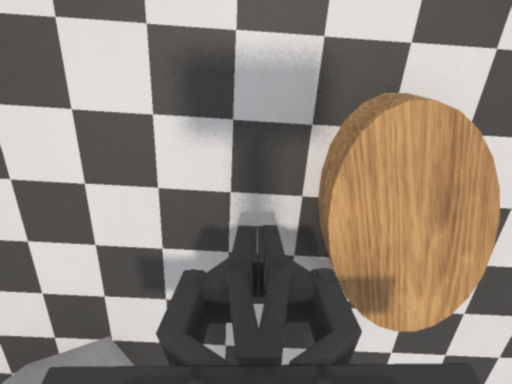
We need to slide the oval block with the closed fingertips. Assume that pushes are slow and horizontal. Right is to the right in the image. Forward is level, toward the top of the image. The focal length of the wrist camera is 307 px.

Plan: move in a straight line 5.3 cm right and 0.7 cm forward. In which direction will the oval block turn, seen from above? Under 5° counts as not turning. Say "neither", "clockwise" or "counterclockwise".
neither
